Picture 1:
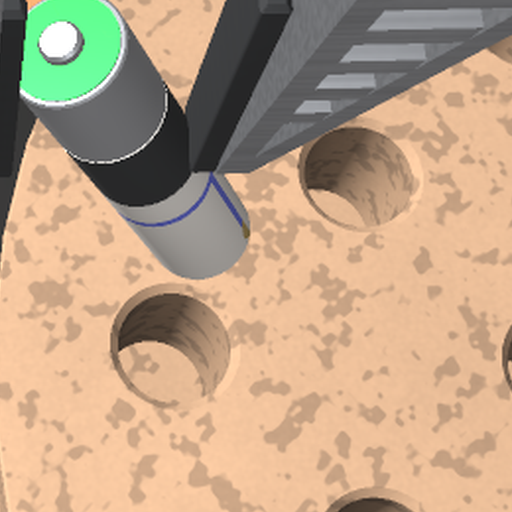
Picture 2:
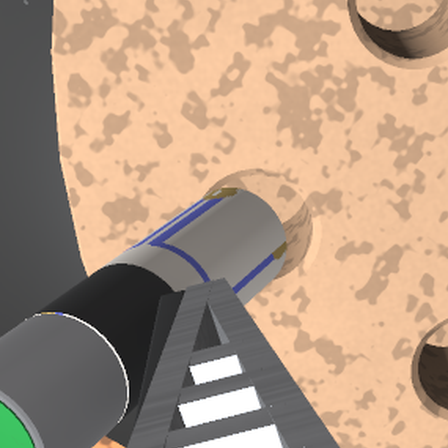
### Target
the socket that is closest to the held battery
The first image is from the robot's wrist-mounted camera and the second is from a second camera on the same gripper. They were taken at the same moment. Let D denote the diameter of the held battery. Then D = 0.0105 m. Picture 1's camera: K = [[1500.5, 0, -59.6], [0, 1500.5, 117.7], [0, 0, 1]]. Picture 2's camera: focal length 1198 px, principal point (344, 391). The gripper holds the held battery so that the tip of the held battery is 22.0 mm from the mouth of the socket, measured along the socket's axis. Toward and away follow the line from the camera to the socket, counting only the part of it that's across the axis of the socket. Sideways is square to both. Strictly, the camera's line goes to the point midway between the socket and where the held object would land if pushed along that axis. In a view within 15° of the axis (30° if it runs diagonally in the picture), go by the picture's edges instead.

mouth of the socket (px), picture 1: (175, 345)
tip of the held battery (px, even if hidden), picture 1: (200, 232)
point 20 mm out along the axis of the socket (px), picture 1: (200, 296)
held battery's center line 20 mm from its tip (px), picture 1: (147, 160)
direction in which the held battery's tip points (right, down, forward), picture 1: [0.39, 0.40, 0.83]
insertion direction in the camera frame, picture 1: [0.01, 0.39, 0.92]
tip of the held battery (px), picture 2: (239, 237)
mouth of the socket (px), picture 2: (257, 232)
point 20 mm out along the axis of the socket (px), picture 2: (254, 289)
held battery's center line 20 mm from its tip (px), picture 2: (143, 314)
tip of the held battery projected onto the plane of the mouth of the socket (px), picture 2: (244, 180)
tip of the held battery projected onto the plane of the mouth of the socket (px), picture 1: (173, 292)
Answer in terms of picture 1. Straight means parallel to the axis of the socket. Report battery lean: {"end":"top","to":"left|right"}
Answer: {"end":"top","to":"left"}
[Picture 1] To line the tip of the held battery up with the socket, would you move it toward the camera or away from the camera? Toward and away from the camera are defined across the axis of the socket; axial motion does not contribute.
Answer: toward
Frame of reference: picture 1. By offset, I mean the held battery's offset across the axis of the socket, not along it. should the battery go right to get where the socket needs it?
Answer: yes
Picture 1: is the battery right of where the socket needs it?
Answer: no
